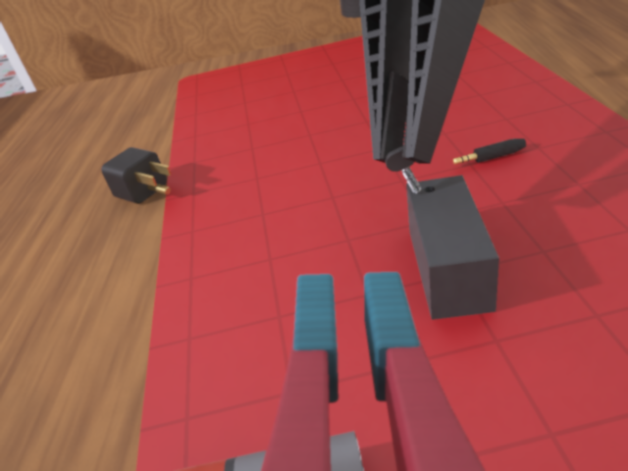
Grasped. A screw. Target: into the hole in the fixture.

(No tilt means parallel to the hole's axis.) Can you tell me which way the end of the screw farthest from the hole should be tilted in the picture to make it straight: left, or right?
Right
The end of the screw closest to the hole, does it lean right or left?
It leans right.
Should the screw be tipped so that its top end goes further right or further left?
right
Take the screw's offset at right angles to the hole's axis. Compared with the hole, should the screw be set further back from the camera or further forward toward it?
Further back
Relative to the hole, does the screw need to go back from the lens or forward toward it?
Back from the lens, 2.8 mm.
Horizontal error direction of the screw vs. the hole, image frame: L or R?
L
